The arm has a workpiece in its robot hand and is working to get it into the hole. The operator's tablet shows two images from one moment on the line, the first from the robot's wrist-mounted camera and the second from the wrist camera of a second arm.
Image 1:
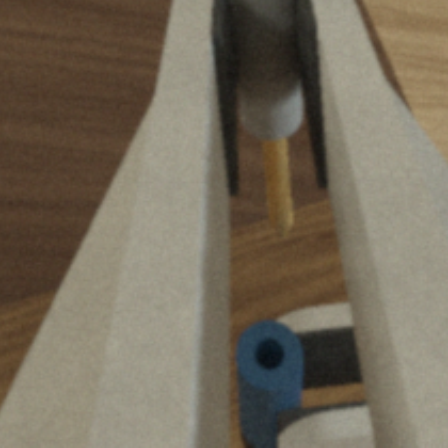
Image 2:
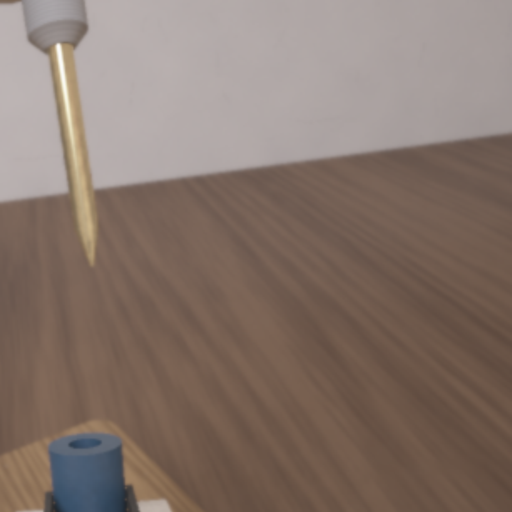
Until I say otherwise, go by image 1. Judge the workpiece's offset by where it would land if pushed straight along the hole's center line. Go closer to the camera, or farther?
Closer.

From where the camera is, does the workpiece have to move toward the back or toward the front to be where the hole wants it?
front

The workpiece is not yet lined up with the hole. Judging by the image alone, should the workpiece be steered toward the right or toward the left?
Toward the left

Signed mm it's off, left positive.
-2.4 mm

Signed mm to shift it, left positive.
2.4 mm

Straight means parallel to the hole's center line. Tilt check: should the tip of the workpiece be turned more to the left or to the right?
left

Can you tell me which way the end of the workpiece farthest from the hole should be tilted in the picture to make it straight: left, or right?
Right

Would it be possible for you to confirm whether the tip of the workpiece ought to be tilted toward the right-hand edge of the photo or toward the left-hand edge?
It ought to be tilted toward the left-hand edge.

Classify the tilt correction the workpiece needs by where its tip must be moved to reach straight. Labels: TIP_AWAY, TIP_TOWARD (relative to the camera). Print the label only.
TIP_TOWARD
